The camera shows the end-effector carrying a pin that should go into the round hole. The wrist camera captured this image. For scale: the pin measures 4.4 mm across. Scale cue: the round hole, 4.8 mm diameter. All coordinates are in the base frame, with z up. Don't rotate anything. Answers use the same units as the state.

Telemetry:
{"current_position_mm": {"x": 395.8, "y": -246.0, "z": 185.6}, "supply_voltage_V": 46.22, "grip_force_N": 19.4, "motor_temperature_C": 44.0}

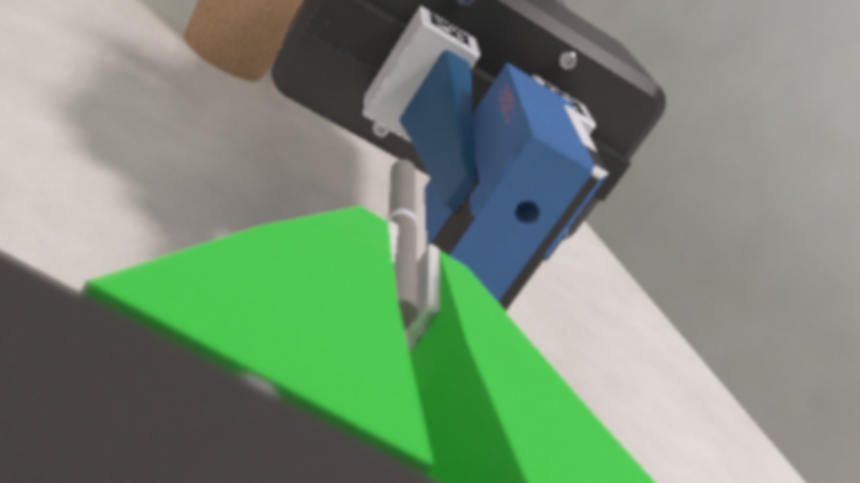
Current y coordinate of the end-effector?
-246.0 mm

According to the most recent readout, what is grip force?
19.4 N
